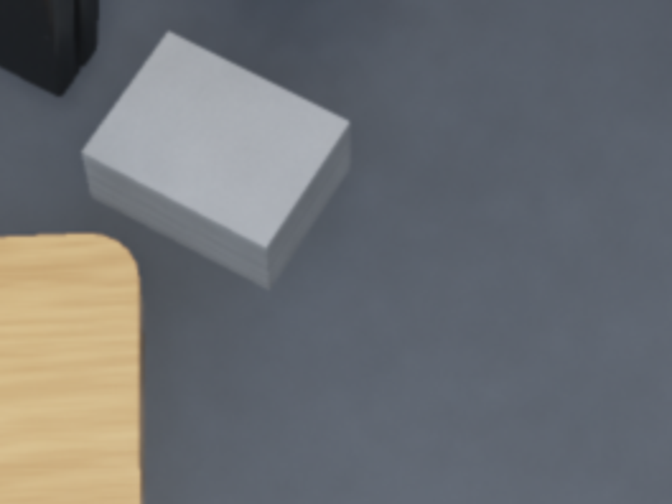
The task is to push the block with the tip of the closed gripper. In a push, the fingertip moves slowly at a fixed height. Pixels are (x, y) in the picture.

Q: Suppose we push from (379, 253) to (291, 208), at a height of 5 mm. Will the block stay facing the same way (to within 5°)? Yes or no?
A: Yes
